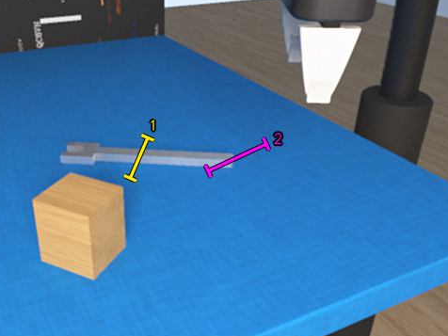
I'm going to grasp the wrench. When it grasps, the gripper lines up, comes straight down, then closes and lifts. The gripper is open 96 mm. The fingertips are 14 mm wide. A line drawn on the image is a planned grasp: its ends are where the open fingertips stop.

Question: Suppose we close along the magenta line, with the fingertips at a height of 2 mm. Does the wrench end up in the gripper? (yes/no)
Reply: no
